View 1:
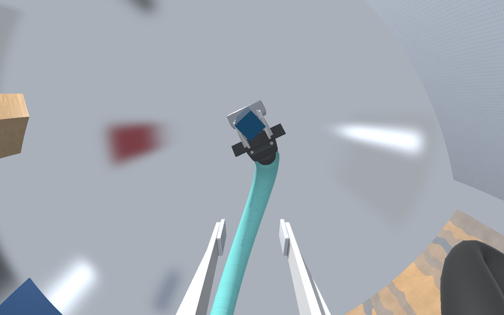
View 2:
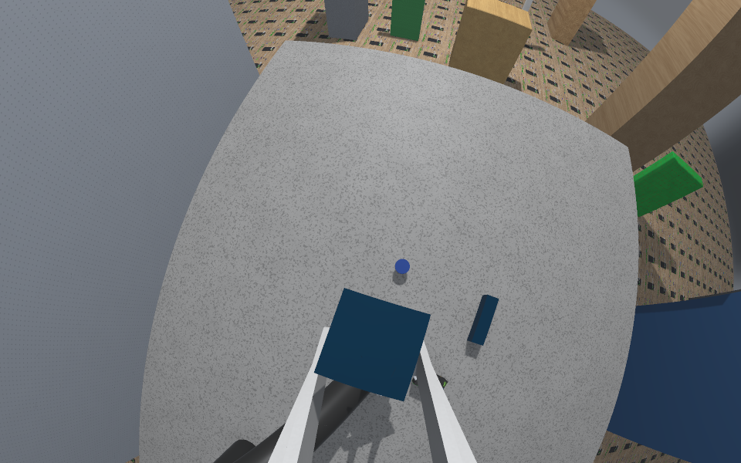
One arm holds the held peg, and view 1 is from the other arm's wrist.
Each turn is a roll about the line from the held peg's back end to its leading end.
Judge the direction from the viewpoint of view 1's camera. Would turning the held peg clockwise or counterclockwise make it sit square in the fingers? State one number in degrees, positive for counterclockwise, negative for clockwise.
-18
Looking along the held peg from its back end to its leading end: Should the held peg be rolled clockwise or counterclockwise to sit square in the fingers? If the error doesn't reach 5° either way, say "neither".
counterclockwise
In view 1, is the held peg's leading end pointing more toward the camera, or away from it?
toward
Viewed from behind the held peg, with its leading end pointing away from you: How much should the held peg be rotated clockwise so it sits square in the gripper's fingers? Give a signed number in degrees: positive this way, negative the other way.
-18
